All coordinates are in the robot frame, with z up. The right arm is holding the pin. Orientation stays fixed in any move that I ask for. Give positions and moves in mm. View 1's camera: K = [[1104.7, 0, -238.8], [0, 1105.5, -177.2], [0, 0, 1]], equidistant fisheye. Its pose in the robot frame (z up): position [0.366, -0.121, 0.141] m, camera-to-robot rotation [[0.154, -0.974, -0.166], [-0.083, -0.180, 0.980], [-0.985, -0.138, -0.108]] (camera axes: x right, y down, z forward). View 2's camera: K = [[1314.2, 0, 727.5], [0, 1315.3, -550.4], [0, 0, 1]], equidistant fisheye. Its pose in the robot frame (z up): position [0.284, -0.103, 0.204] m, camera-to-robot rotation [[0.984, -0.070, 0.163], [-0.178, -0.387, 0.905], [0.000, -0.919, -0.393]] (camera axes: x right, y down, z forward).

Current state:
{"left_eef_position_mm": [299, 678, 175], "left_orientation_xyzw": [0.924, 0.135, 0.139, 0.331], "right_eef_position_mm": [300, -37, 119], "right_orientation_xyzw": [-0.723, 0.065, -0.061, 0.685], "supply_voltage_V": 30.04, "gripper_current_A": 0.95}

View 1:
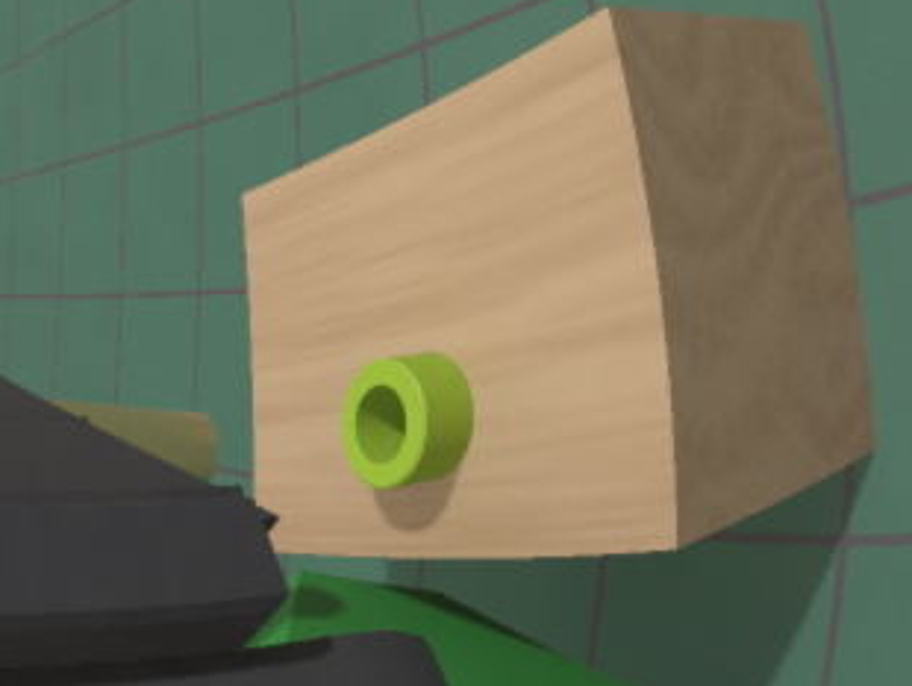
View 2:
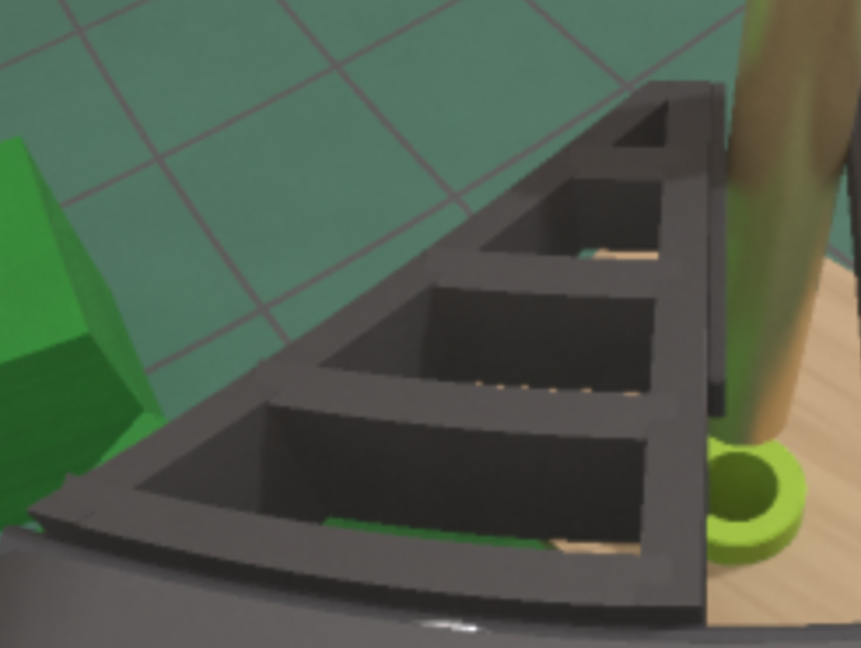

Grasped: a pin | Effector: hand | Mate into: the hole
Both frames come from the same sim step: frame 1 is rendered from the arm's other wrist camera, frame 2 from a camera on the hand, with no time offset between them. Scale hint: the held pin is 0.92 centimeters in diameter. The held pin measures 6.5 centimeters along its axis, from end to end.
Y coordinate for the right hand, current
-37 mm

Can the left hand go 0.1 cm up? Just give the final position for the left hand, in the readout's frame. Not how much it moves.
[299, 678, 176]

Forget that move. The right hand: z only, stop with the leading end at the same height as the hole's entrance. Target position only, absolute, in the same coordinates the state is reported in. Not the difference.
[300, -37, 93]
